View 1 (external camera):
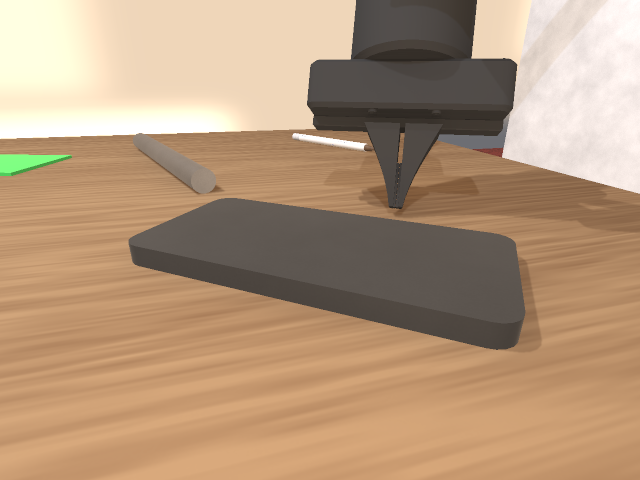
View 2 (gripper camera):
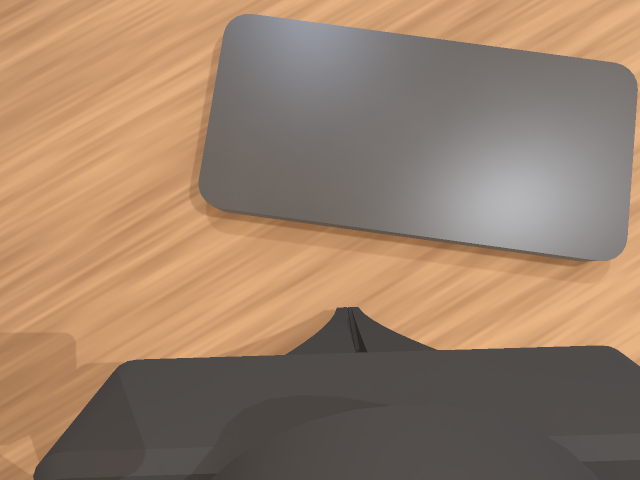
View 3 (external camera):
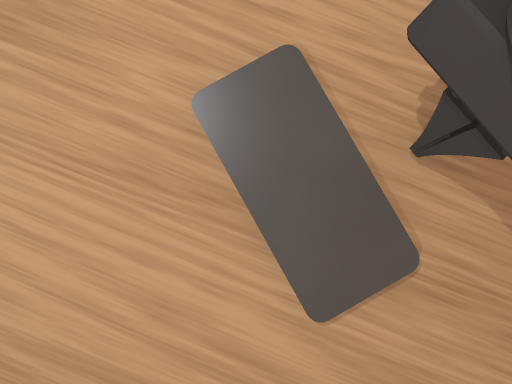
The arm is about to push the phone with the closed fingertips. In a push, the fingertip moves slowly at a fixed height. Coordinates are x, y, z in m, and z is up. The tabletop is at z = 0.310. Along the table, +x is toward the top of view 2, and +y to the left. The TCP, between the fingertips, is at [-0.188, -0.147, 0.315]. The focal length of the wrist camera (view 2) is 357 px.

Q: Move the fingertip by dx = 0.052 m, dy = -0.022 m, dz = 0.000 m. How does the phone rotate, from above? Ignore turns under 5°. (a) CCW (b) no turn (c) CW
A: b
